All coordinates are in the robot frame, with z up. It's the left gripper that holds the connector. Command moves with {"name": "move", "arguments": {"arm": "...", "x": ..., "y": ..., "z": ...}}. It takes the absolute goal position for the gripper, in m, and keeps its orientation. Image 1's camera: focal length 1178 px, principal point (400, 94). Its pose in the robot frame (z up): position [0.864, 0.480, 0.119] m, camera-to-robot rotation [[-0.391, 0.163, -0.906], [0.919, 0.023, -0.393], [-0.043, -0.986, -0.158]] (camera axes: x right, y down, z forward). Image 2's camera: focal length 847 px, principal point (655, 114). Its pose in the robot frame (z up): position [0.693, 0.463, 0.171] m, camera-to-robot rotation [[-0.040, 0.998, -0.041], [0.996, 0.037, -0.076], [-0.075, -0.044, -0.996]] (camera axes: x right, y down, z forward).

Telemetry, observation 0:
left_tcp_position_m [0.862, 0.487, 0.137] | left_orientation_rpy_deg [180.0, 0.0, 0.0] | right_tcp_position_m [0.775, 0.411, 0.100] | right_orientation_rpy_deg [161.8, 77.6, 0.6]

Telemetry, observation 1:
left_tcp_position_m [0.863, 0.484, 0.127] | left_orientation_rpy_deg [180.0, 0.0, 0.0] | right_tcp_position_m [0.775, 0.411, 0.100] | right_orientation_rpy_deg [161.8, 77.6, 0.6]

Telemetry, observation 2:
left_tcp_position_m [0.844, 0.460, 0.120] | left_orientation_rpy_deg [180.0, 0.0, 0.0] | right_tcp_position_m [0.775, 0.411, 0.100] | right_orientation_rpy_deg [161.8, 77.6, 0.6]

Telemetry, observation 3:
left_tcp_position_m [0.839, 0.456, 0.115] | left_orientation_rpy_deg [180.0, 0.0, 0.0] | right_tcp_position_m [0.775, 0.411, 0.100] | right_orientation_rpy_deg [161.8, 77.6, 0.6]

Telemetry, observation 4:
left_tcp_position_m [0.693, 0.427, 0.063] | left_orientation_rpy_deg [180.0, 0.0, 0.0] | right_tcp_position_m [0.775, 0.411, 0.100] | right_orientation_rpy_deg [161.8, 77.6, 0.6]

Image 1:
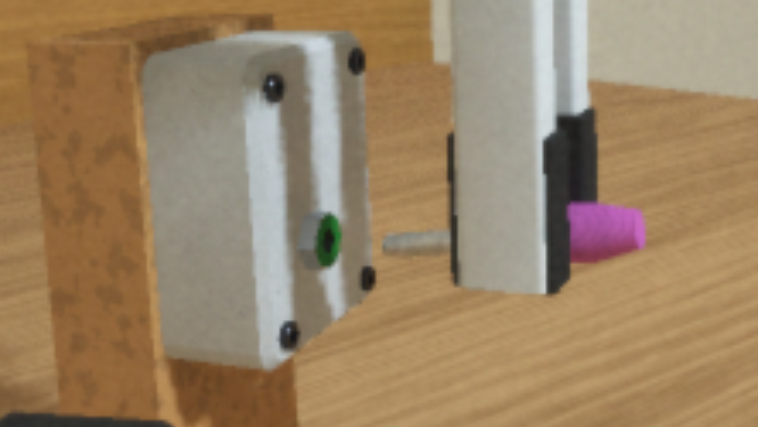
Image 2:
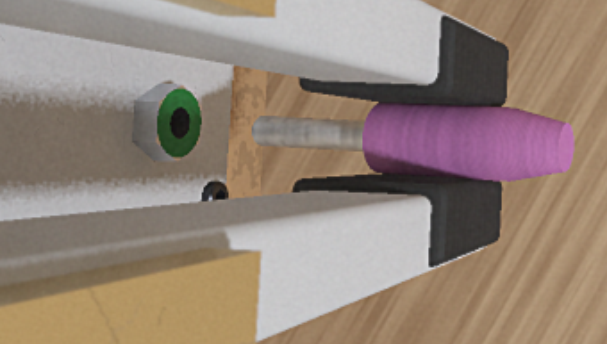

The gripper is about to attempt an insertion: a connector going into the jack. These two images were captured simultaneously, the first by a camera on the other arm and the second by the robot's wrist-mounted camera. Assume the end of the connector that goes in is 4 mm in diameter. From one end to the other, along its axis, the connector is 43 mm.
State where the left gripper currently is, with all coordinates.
[0.693, 0.427, 0.063]

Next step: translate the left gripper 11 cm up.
{"name": "move", "arguments": {"arm": "left", "x": 0.693, "y": 0.427, "z": 0.173}}
